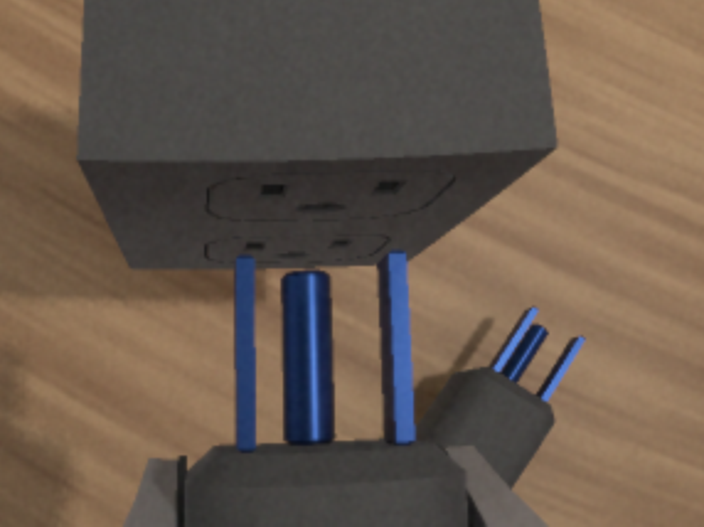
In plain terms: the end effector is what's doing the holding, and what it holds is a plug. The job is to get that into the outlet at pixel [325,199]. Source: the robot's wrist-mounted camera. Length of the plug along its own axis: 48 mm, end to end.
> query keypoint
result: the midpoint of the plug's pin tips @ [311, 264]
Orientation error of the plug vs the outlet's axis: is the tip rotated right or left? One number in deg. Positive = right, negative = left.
0
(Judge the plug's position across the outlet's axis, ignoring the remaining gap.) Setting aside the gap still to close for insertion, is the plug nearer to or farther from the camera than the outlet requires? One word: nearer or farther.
nearer
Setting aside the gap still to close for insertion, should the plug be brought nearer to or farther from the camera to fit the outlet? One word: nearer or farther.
farther
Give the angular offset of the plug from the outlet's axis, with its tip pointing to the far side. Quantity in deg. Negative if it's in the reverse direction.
0
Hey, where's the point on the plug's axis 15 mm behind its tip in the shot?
[315, 426]
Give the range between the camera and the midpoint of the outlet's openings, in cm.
12.5 cm
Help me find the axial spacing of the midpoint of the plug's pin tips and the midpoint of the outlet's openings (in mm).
10.7 mm
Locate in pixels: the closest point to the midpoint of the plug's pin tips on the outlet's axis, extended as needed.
[328, 290]
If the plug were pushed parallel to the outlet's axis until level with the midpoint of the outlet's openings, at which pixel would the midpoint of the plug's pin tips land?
[308, 152]
